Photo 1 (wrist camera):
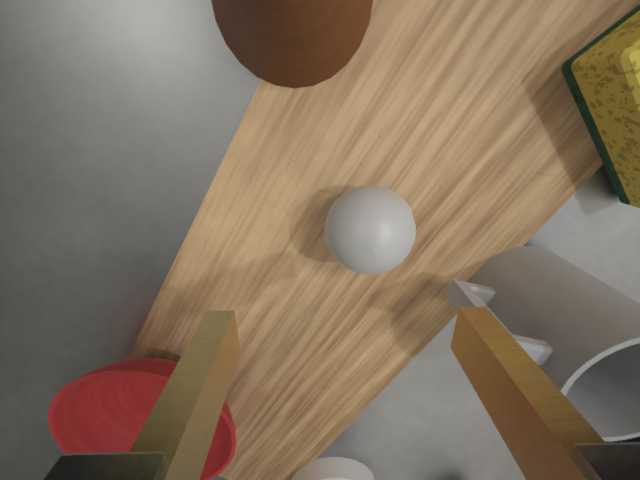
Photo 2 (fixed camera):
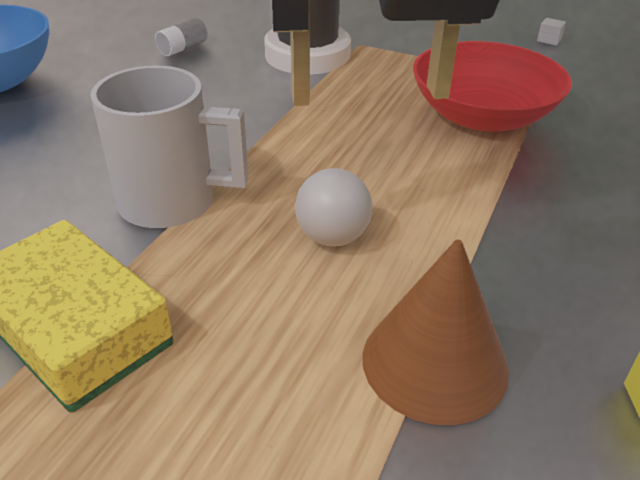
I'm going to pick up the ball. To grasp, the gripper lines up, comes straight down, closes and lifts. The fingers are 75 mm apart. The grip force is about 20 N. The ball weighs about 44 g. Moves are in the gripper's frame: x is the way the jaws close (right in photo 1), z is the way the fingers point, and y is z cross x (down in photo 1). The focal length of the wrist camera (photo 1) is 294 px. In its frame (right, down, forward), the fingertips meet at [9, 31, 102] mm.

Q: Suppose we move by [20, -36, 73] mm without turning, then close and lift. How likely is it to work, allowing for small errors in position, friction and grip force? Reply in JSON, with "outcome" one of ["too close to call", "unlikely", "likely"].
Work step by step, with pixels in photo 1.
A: Open fingertips: [302, 180] and [444, 178]
Their height above the table: 31 mm
Way in: clear.
The fingers overlap it by 8 mm from their tips.
They only catch its edge, so the first finger pushes it aside.
Answer: {"outcome": "unlikely"}

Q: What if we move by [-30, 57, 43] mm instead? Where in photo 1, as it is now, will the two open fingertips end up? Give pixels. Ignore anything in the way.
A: [214, 359] and [348, 357]

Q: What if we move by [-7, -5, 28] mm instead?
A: [235, 276] and [411, 274]

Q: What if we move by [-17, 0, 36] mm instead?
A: [220, 277] and [383, 274]

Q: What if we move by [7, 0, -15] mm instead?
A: [249, 363] and [498, 359]
